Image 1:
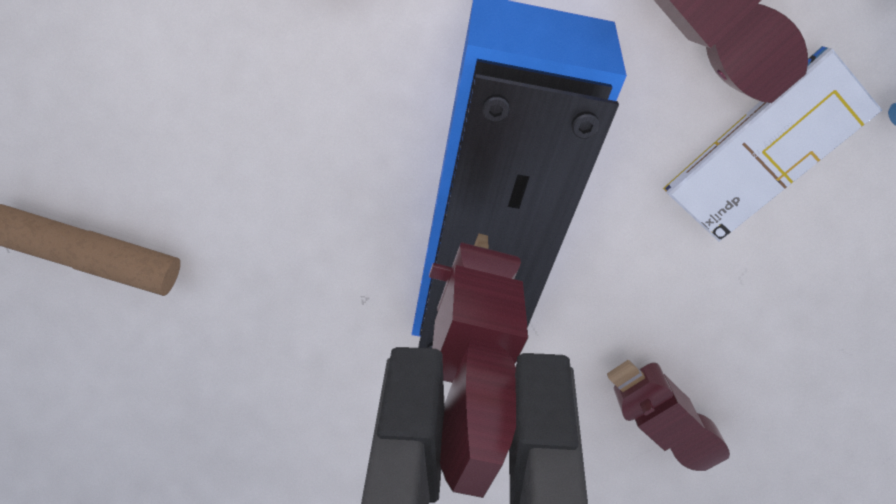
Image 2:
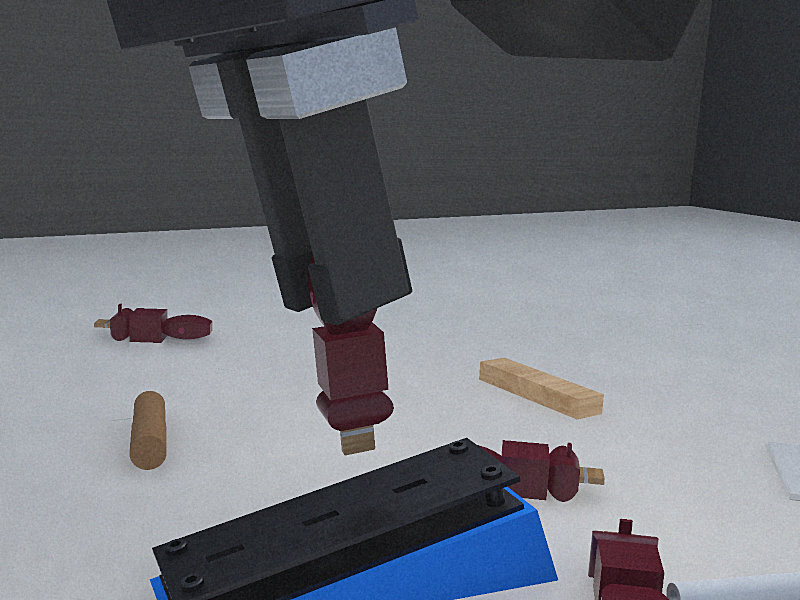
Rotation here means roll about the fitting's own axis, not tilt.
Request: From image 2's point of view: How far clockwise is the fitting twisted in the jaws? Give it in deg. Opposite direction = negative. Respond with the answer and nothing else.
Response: 16
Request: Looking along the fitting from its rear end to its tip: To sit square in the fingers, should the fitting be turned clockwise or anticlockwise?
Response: Anticlockwise
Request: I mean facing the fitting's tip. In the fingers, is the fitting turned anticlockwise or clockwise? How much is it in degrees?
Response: 16° anticlockwise
